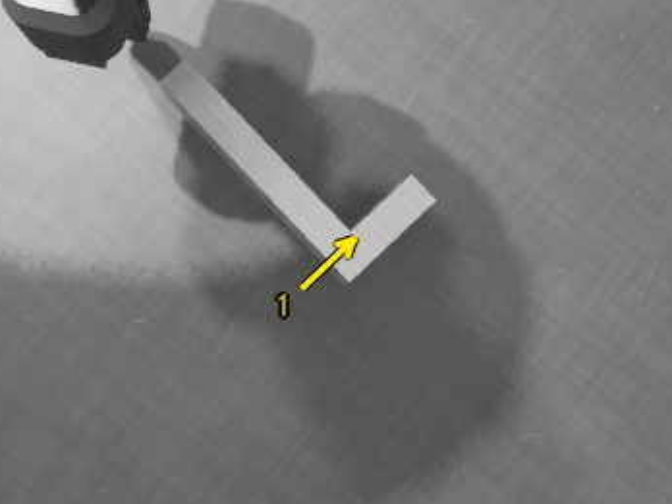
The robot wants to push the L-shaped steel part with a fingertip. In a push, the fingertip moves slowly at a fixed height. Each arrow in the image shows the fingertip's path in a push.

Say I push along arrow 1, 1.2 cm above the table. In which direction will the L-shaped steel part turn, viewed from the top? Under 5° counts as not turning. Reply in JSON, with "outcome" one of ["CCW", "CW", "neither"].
{"outcome": "CCW"}
